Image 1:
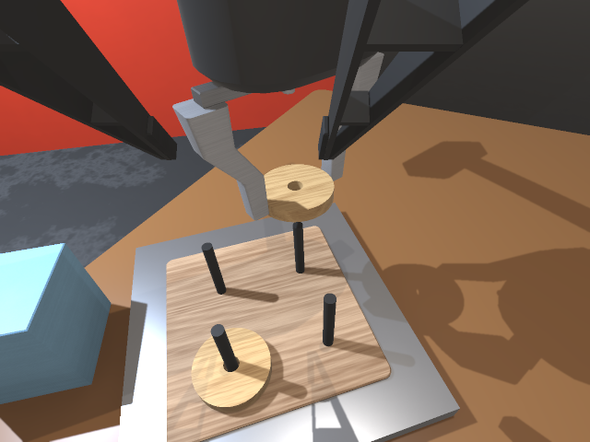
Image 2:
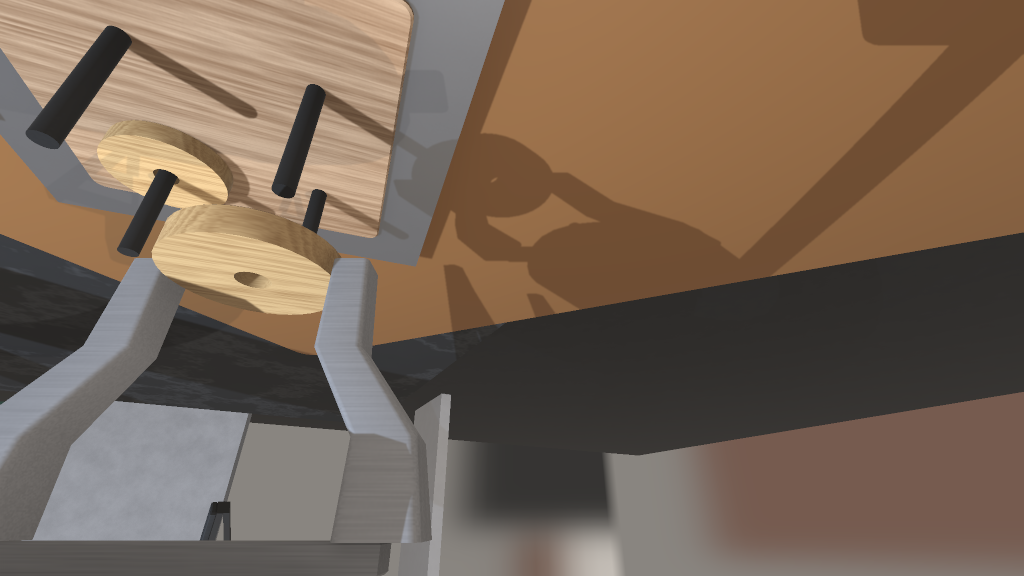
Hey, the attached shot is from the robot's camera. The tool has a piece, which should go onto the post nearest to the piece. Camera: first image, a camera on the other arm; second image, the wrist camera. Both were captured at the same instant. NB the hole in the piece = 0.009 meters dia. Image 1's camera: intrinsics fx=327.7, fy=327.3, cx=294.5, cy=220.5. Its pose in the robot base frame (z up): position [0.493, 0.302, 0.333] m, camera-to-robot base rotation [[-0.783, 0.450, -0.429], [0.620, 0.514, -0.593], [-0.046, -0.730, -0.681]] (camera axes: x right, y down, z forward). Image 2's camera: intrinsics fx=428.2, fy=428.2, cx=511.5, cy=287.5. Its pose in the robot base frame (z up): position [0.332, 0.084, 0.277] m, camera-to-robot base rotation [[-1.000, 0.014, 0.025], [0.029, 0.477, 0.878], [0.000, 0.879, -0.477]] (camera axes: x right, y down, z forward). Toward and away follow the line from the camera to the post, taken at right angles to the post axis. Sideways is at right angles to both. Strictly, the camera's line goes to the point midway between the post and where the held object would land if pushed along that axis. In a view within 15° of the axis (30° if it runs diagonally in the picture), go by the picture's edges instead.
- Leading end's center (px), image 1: (295, 196)
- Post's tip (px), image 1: (297, 224)
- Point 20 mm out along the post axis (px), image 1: (296, 200)
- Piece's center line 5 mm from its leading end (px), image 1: (295, 190)
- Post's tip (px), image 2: (283, 191)
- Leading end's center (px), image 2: (261, 254)
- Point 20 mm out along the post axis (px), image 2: (265, 246)
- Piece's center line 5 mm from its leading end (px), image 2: (256, 270)
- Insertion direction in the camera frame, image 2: [0.00, -0.88, 0.48]
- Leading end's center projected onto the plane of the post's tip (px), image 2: (282, 191)
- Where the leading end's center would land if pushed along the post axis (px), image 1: (297, 225)
